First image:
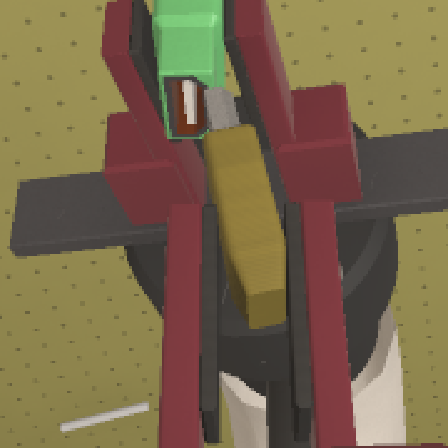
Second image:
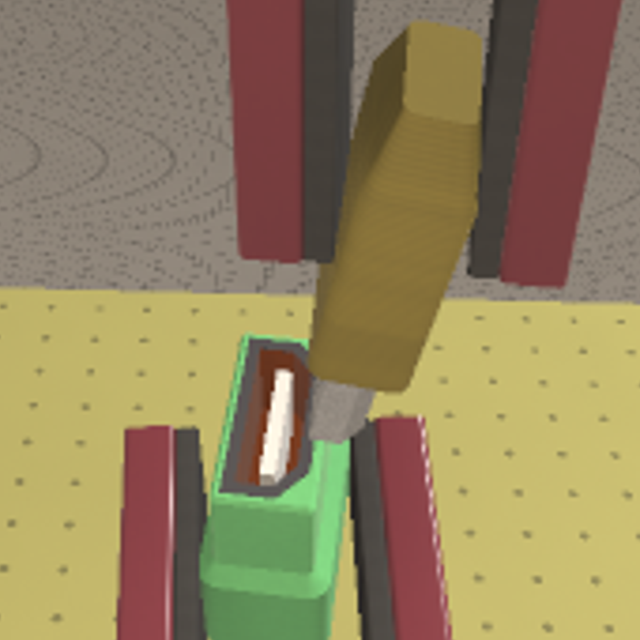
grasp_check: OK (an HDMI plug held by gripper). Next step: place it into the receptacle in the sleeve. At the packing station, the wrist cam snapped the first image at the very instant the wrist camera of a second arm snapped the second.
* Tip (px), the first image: (220, 113)
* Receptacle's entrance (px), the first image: (188, 107)
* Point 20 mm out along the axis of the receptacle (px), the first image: (186, 209)
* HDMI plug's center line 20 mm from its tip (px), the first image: (244, 214)
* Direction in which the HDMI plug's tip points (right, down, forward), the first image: [-0.20, -0.72, 0.67]
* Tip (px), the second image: (340, 378)
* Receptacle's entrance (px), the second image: (276, 415)
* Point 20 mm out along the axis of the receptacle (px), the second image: (272, 261)
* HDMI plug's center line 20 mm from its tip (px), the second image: (392, 223)
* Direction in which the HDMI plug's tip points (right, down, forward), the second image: [-0.15, 0.69, 0.71]
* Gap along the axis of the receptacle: 3.2 mm
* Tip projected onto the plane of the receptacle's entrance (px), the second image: (340, 401)
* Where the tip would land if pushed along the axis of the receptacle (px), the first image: (220, 98)

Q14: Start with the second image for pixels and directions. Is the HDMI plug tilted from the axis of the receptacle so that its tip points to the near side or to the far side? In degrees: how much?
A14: Far side, 1°

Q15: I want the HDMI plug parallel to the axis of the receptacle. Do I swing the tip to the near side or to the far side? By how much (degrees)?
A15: Near side, 1°

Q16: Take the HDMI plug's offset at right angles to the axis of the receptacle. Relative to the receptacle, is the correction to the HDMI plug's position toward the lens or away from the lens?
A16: Toward the lens

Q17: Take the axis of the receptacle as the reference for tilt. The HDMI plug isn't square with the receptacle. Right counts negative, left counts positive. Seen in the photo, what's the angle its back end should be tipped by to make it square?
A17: 10°

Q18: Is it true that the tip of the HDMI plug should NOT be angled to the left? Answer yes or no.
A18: yes

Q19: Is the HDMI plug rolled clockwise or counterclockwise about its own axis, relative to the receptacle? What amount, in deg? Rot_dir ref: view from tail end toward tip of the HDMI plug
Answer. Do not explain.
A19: Counterclockwise, 2°
